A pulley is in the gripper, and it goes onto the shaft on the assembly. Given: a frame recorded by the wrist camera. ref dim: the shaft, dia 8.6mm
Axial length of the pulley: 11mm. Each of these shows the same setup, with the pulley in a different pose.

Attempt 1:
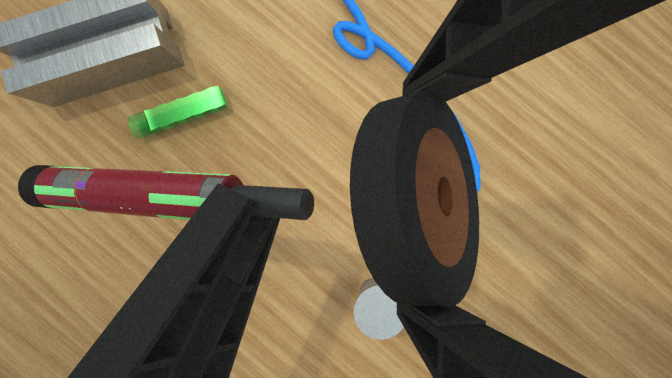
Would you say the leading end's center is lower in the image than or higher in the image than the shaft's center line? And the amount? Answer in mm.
2.6 mm higher
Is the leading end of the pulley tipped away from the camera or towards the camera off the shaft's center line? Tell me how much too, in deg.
16 degrees away
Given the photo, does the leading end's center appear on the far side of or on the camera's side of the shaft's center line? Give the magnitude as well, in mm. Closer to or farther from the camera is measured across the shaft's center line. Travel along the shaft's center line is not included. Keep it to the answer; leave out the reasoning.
0.5 mm to the far side
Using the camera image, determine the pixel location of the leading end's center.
[403, 200]
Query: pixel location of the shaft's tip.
[309, 204]
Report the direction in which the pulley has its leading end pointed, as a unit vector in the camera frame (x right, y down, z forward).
[-0.81, 0.11, 0.57]

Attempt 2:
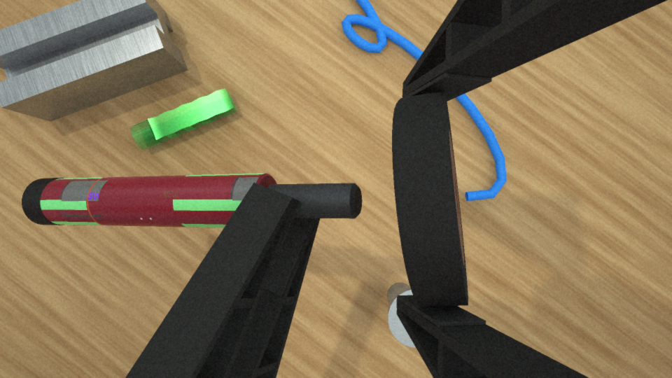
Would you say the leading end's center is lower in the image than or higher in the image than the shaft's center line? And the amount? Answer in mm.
0.1 mm lower
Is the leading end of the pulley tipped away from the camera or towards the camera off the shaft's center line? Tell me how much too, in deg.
1 degree towards
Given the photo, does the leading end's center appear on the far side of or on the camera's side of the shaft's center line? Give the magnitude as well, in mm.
8.2 mm to the far side
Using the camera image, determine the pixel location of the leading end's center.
[411, 201]
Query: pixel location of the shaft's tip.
[358, 200]
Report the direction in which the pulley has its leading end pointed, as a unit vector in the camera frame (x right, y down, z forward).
[-0.95, 0.11, 0.29]

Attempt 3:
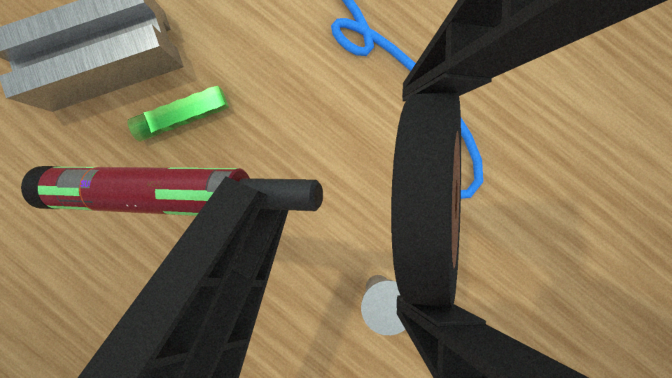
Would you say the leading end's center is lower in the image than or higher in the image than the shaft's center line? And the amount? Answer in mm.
0.0 mm
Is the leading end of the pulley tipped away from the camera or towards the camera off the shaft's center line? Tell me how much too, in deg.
0 degrees
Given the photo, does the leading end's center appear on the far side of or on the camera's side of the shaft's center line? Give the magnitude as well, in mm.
0.0 mm
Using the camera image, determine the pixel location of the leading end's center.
[410, 198]
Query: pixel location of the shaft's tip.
[318, 195]
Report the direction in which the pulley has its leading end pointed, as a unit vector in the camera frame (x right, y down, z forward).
[-0.95, -0.02, 0.32]

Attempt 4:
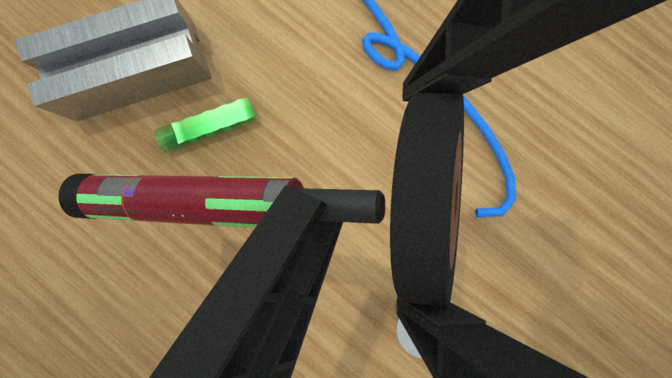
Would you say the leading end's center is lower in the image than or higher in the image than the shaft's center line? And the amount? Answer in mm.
2.7 mm higher
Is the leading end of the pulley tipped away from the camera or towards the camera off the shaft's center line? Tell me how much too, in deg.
0 degrees
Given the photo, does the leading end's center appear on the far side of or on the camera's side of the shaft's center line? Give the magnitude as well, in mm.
0.6 mm to the far side
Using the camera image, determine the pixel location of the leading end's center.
[410, 197]
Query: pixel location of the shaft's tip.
[382, 207]
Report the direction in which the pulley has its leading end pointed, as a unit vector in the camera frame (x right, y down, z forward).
[-0.94, -0.06, 0.32]

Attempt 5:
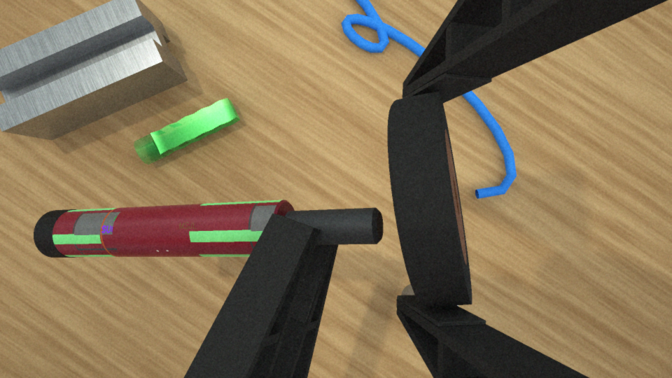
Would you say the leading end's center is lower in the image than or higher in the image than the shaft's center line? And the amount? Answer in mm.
5.4 mm higher
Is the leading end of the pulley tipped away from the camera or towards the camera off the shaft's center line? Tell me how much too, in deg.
0 degrees
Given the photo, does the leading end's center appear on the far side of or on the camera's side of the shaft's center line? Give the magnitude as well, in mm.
8.5 mm to the far side
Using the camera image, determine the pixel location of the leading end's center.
[411, 202]
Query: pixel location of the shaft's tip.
[380, 225]
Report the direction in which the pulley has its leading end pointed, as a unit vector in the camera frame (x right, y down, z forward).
[-0.94, 0.15, 0.31]

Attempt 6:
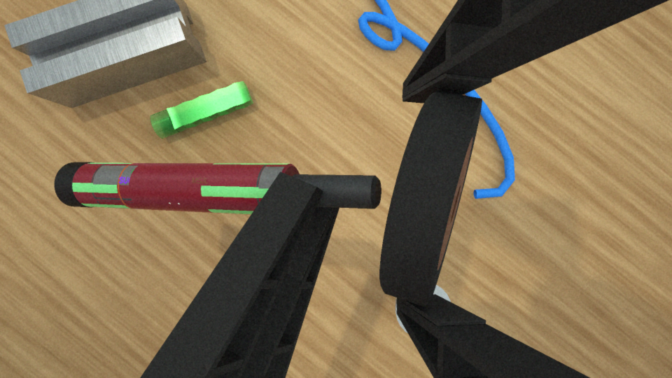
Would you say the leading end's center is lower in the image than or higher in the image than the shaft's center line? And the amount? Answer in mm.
0.0 mm
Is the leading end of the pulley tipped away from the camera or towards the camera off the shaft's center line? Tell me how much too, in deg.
0 degrees
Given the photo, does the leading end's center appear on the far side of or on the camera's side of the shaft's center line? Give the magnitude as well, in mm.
1.4 mm to the far side
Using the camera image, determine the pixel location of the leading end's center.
[411, 193]
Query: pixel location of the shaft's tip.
[378, 192]
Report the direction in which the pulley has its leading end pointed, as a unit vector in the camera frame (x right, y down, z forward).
[-0.92, -0.24, 0.31]

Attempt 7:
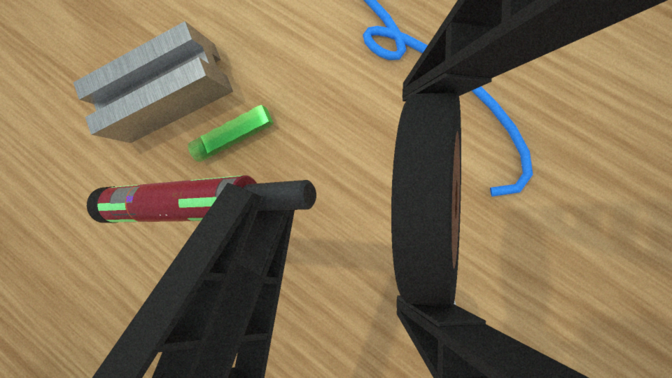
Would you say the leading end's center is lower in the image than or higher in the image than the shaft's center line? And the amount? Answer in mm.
2.2 mm lower
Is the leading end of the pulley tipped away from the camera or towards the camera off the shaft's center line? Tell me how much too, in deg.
12 degrees towards
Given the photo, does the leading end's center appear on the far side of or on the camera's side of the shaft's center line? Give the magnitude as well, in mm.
0.0 mm
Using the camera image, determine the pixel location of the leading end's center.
[410, 198]
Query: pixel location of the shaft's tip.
[310, 194]
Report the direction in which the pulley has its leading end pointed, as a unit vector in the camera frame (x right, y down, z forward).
[-0.95, -0.02, 0.32]

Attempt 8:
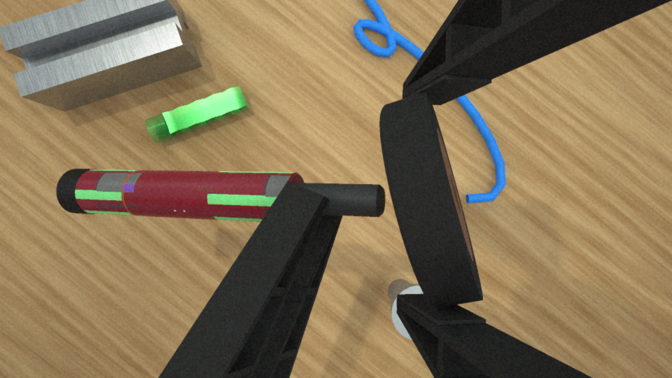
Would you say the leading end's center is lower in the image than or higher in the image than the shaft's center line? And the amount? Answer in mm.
0.6 mm lower
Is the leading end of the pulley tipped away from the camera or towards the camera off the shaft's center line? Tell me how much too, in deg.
1 degree away
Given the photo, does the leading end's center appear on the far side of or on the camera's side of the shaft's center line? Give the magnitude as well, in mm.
2.4 mm to the camera's side
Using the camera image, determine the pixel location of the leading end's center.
[411, 204]
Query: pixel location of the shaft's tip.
[383, 200]
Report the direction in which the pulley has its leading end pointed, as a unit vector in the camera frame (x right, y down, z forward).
[-0.92, 0.25, 0.30]
